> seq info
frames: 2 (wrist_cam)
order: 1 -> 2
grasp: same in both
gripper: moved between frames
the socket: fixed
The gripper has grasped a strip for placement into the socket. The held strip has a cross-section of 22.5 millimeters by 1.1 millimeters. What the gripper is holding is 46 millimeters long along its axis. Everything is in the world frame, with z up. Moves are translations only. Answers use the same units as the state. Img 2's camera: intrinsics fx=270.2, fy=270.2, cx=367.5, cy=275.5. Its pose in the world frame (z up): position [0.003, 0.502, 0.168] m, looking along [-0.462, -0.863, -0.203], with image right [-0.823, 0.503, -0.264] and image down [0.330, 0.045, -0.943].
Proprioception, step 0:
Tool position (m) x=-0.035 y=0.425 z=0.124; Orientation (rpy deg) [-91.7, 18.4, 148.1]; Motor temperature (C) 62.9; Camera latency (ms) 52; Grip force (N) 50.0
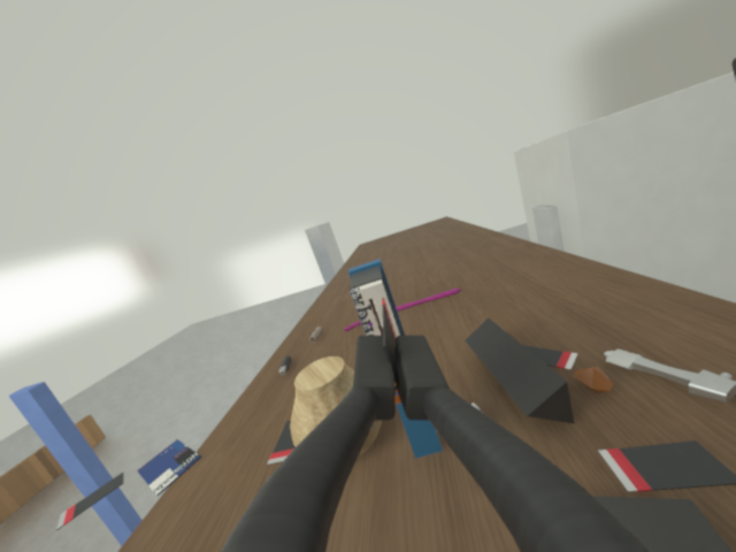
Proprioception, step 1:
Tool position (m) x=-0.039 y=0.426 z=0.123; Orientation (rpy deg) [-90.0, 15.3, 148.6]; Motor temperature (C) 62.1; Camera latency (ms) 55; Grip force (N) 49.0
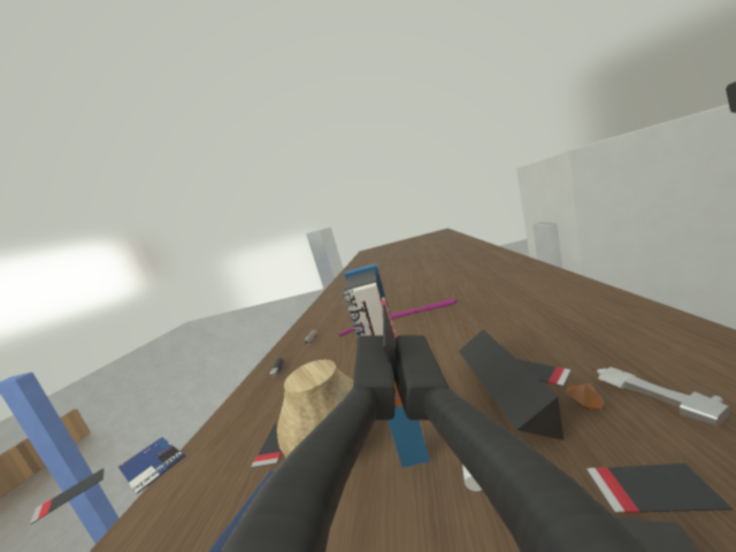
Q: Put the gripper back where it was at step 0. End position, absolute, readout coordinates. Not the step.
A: x=-0.035 y=0.425 z=0.124
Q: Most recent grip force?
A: 49.0 N
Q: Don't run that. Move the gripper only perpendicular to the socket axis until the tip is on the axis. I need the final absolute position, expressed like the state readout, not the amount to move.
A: x=-0.031 y=0.421 z=0.122
